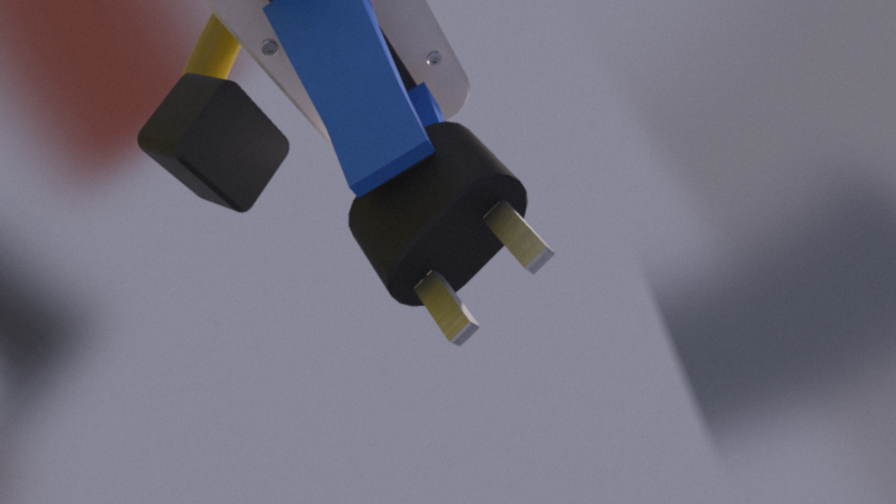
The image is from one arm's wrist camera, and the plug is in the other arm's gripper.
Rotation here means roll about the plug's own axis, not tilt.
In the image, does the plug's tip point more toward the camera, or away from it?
Toward

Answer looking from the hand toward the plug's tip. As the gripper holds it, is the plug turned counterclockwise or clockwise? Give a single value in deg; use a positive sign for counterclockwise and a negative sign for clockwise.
-11
